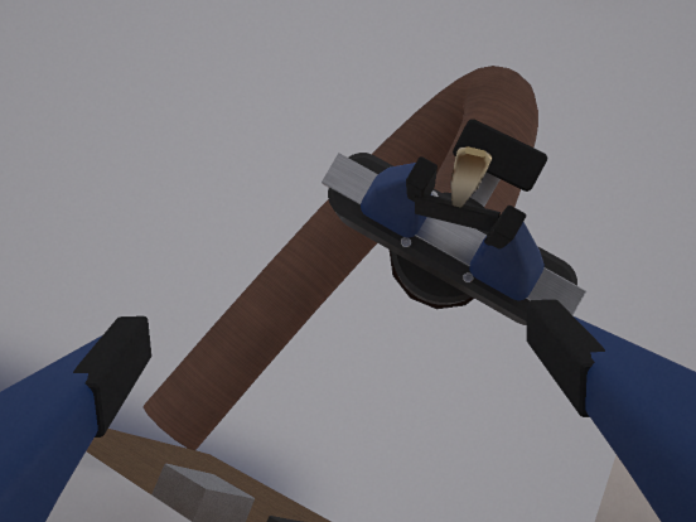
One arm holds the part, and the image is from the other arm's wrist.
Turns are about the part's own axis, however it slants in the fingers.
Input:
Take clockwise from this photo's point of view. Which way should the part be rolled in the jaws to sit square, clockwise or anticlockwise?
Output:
Clockwise

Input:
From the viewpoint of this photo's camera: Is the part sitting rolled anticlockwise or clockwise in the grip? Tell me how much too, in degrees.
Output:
Anticlockwise, 16 degrees
